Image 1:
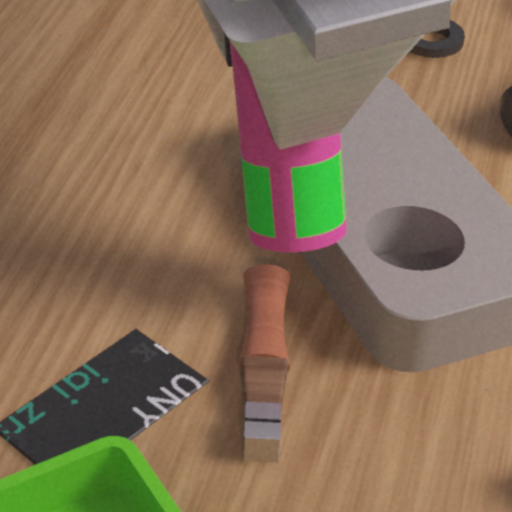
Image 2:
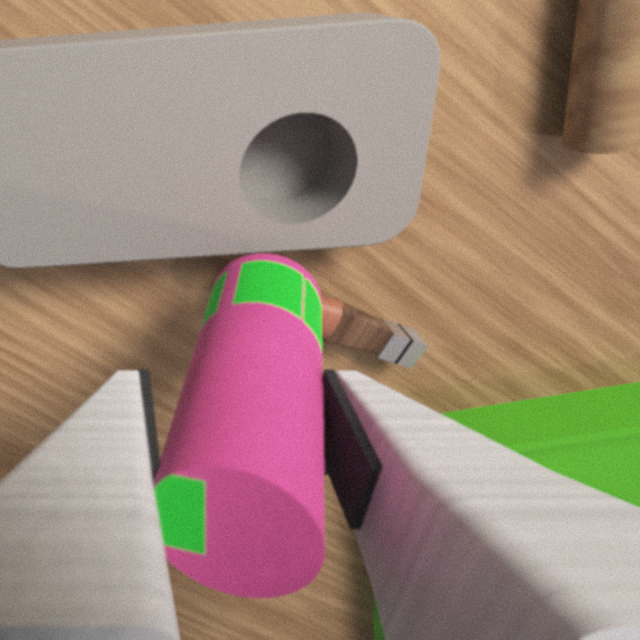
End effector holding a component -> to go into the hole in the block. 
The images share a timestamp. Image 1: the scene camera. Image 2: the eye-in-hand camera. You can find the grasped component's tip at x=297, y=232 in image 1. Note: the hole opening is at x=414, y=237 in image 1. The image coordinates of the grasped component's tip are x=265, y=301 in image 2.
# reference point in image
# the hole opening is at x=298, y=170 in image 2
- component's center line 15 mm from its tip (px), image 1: x=292, y=166
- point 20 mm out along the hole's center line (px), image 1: x=425, y=164
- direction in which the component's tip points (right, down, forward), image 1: [0.10, 0.93, 0.36]
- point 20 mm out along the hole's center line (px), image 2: x=338, y=209
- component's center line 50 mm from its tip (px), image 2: x=236, y=496
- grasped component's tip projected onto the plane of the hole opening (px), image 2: x=259, y=290
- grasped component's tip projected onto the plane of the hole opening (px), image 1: x=296, y=247
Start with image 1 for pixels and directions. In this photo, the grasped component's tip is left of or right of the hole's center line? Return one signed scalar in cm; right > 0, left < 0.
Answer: -2.50
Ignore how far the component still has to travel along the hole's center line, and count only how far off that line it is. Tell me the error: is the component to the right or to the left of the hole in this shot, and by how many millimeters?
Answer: To the left, 25.0 millimeters
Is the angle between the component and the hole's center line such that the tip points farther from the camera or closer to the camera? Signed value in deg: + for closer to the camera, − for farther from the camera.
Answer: 16.3
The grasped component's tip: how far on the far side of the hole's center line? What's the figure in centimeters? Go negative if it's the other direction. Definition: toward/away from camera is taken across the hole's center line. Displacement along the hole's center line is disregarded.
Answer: -0.79
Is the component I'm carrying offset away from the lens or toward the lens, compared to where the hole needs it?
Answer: It's offset toward the lens.
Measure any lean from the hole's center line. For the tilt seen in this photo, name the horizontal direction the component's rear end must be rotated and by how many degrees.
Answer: Right, 9.5°
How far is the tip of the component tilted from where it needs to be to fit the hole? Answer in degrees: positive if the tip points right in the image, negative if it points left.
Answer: +9.5°
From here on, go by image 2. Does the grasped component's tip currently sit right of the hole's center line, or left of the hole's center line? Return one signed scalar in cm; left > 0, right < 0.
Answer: 0.43
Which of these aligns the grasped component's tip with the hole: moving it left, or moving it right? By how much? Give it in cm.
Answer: right, 0.43 cm
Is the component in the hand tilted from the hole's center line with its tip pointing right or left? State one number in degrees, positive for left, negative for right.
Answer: -18.7
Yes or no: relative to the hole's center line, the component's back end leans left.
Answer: yes
